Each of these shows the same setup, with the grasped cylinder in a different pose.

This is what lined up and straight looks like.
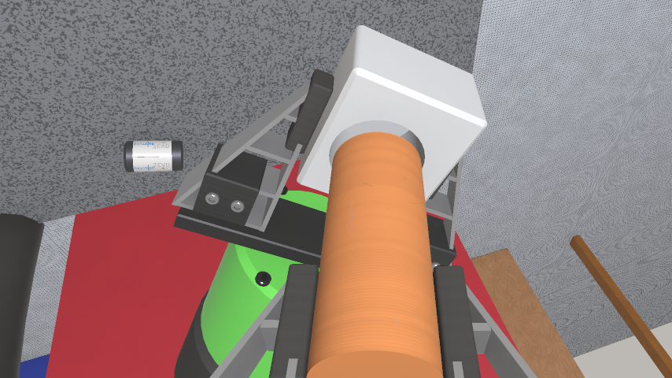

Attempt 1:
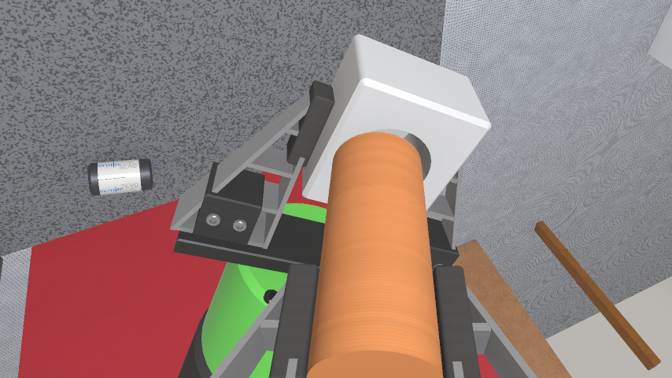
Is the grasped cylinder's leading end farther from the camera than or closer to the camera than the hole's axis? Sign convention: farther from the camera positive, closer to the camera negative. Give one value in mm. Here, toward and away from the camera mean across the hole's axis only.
-2.0
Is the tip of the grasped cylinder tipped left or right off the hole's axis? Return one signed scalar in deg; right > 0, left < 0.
+6
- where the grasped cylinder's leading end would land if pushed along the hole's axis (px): (376, 162)
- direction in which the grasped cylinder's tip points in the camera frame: [0.02, -0.65, 0.76]

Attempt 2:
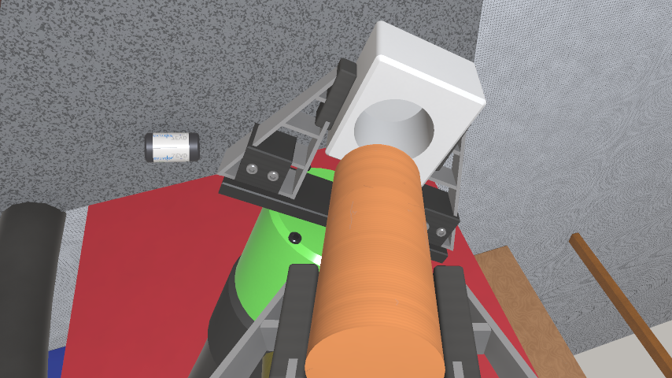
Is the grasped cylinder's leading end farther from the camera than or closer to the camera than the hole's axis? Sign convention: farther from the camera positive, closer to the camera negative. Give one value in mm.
-4.5
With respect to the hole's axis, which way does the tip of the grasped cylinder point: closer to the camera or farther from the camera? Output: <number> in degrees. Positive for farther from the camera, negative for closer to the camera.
+9
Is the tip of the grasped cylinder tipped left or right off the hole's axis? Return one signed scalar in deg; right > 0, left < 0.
0
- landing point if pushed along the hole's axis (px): (377, 122)
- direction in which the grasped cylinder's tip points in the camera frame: [0.02, -0.52, 0.85]

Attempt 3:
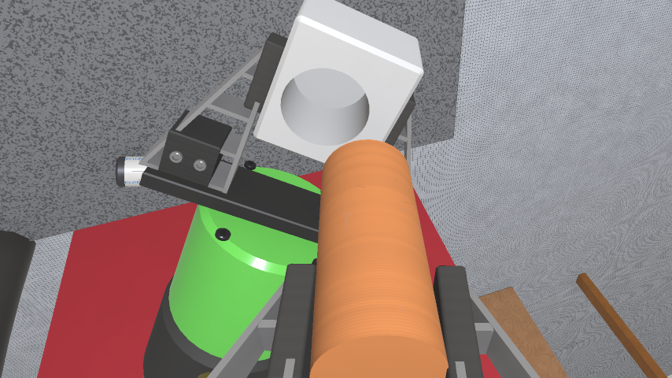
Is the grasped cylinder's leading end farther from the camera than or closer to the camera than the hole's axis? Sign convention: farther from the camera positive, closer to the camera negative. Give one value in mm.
+8.3
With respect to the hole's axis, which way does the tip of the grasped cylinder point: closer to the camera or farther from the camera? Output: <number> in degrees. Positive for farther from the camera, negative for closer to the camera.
+1
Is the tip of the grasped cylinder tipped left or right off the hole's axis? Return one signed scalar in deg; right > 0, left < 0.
-4
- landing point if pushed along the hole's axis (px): (367, 137)
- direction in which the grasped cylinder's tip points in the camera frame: [-0.05, -0.57, 0.82]

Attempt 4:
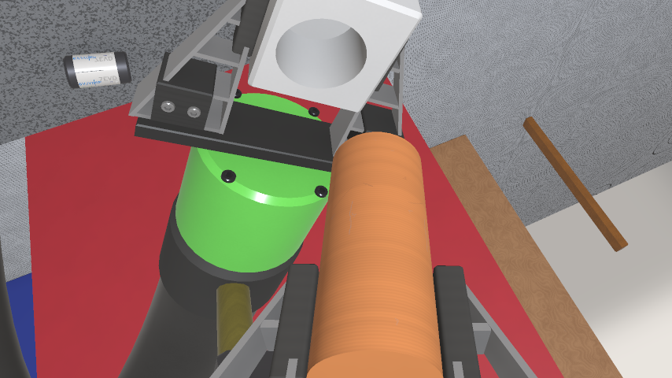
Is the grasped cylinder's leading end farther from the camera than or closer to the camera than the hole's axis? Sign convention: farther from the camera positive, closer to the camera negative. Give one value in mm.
+11.8
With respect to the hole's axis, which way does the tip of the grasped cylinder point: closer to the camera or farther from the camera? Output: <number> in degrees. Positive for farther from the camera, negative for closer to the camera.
+13
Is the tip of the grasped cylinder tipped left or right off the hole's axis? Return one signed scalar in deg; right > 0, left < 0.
+6
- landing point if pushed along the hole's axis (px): (365, 81)
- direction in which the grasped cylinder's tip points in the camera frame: [0.02, -0.65, 0.76]

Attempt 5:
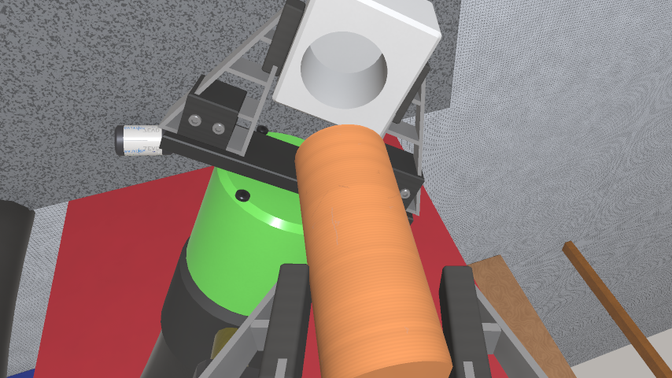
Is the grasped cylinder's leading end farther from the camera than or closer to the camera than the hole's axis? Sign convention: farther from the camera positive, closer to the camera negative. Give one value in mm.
+8.2
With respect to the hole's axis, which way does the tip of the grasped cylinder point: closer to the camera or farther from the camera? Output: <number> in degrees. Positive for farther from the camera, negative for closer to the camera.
-8
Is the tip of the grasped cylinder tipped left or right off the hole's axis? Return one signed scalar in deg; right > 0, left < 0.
-12
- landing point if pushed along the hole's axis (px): (345, 95)
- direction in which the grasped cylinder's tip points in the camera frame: [-0.20, -0.73, 0.66]

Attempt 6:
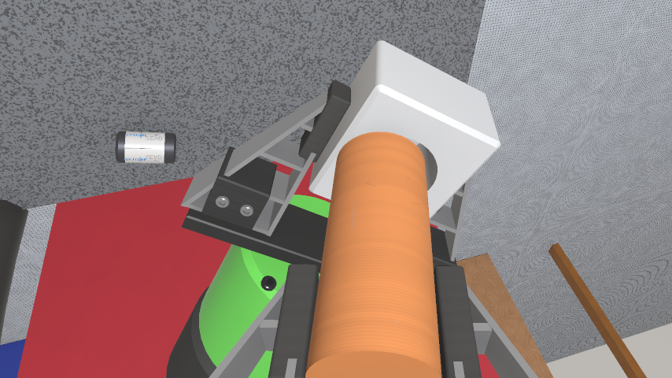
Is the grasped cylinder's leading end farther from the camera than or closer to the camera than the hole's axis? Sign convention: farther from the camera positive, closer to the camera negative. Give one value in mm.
-4.9
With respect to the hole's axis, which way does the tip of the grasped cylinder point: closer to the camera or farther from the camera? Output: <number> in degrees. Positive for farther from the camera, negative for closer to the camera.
0
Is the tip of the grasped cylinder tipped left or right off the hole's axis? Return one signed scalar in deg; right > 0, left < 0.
+1
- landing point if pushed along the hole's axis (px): (380, 159)
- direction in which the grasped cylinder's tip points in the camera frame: [0.04, -0.65, 0.76]

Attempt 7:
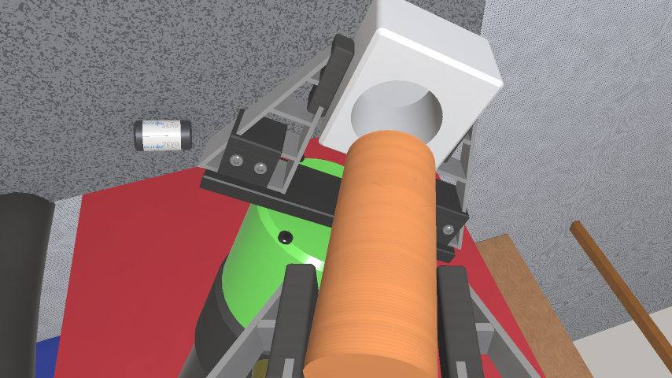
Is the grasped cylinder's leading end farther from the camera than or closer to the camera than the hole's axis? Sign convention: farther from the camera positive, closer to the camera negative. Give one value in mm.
+3.5
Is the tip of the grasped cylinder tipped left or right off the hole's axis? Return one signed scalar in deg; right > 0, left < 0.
+5
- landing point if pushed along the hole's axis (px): (389, 129)
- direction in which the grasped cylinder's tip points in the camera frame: [0.10, -0.67, 0.74]
